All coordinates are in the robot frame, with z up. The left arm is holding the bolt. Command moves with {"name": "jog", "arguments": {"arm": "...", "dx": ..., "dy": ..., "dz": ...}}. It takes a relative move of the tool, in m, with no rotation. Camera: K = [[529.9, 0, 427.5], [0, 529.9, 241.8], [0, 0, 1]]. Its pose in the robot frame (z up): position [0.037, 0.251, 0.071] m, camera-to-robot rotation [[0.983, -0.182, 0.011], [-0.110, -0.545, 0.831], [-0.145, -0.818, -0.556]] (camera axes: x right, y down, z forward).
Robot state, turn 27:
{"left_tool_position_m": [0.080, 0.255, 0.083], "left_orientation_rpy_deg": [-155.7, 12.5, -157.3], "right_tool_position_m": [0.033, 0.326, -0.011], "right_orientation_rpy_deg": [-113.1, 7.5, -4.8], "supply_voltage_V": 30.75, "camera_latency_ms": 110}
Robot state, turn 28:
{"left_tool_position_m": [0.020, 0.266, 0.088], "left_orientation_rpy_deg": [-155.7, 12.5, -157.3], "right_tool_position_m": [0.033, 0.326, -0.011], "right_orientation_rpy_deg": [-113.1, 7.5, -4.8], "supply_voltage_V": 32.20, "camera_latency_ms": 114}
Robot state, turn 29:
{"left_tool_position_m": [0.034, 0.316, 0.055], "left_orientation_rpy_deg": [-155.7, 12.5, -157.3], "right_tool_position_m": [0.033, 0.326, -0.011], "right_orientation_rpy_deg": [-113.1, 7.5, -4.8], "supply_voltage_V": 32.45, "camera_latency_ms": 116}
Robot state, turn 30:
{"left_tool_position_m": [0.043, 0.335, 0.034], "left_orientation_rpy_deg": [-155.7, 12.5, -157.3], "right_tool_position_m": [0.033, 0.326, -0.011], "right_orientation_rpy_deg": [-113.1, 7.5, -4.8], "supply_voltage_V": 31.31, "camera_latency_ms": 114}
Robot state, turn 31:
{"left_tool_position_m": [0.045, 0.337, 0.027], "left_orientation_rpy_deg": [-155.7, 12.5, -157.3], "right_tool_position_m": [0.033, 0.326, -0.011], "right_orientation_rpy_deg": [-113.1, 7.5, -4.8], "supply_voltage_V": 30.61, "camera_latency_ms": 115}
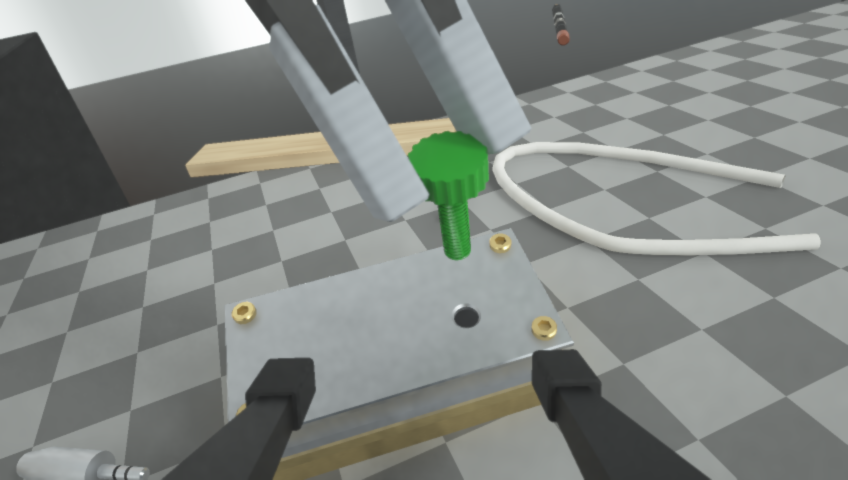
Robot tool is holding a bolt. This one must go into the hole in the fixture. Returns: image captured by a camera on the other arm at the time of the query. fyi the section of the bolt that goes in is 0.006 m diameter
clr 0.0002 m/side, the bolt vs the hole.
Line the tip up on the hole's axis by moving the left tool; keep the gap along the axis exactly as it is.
{"name": "jog", "arguments": {"arm": "left", "dx": 0.002, "dy": 0.003, "dz": 0.001}}
